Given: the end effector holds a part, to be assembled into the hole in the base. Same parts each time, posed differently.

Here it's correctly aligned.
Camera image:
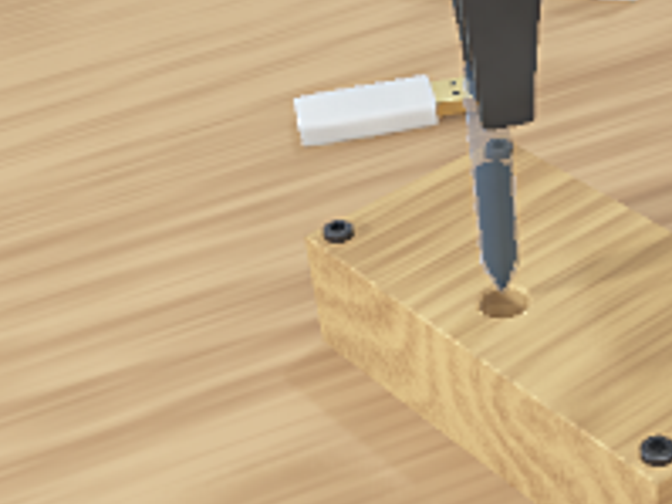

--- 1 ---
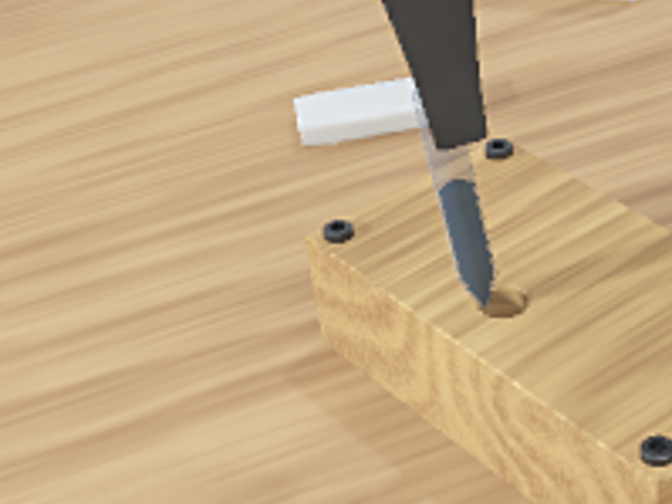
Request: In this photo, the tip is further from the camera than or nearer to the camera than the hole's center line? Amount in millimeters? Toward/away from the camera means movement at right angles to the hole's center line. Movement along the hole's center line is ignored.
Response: 1.1 mm nearer

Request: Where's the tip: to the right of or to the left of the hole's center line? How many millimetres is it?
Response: 4.0 mm left

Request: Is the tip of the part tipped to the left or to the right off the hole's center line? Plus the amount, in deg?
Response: 6.6 degrees right

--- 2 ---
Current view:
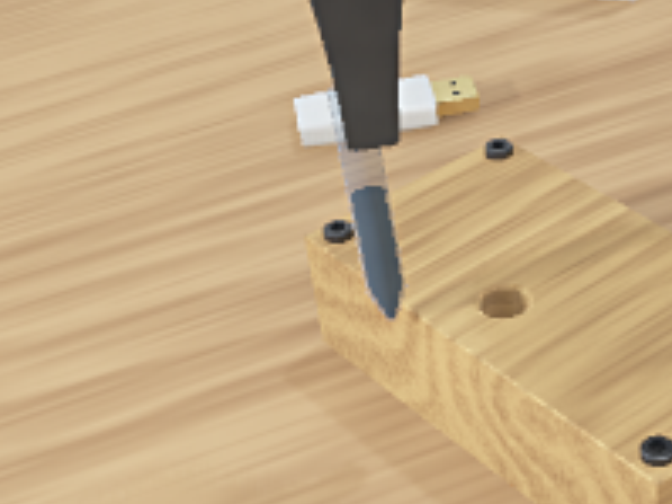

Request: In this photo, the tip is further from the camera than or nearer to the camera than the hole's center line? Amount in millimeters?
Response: 2.4 mm nearer

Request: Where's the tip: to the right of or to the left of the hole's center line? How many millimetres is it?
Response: 22.9 mm left

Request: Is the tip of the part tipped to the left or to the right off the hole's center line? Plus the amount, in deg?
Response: 2.7 degrees right

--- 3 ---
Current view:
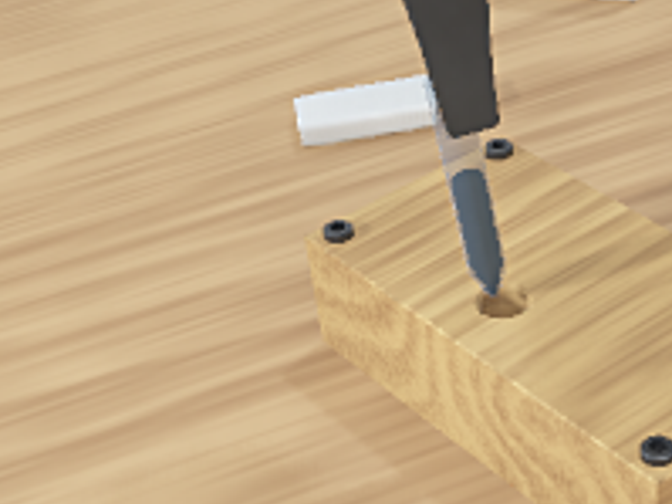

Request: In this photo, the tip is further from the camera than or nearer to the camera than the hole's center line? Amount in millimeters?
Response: 0.9 mm further

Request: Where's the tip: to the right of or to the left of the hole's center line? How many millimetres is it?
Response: 2.0 mm left

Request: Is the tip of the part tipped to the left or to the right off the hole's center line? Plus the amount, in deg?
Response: 6.1 degrees right

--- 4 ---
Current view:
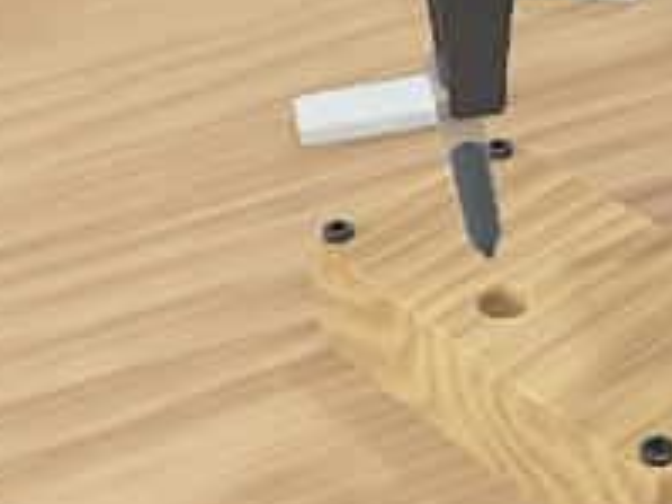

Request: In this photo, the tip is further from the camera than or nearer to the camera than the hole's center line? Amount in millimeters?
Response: 4.6 mm further

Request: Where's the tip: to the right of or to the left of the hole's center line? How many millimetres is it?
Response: 2.1 mm left

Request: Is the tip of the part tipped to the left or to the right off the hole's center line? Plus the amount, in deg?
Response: 4.9 degrees right

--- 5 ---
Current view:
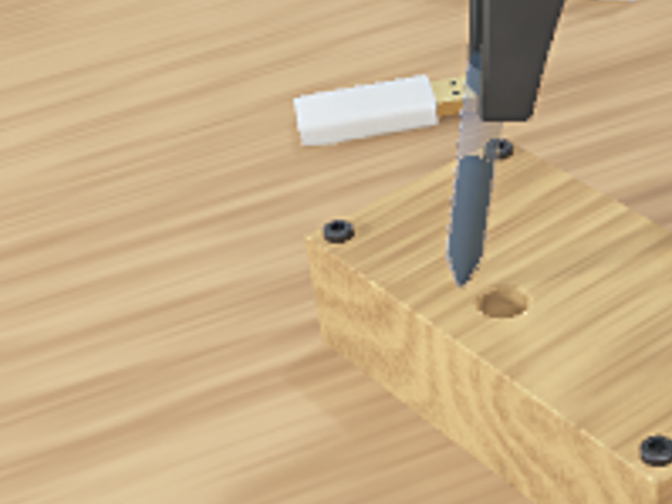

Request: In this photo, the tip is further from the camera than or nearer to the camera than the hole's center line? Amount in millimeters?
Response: 2.6 mm further

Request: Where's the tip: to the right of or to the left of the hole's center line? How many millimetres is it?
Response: 8.4 mm left

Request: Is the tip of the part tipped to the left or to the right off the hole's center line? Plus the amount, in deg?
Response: 11.2 degrees left

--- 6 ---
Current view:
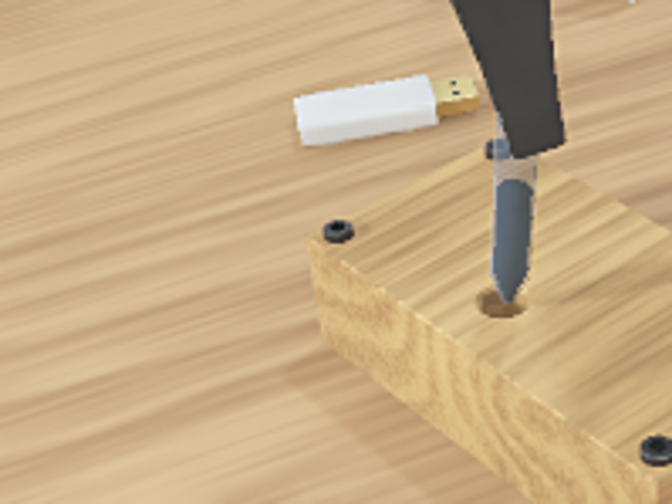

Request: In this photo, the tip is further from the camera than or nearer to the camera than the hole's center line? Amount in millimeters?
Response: 4.2 mm nearer

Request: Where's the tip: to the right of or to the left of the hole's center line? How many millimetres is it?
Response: 0.9 mm right

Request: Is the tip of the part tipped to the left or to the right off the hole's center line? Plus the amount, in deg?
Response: 6.0 degrees left

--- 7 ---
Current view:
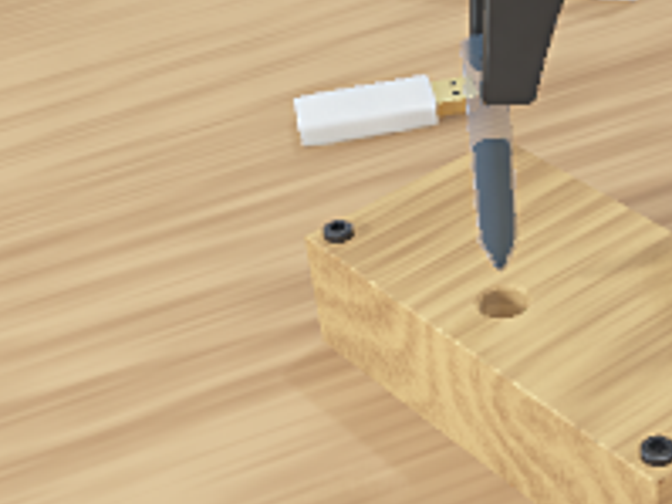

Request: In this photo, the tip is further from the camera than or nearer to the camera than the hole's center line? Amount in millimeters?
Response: 0.1 mm further

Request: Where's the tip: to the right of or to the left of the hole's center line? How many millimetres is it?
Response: 0.0 mm

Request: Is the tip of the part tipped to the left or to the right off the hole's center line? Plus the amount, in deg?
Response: 0.3 degrees left
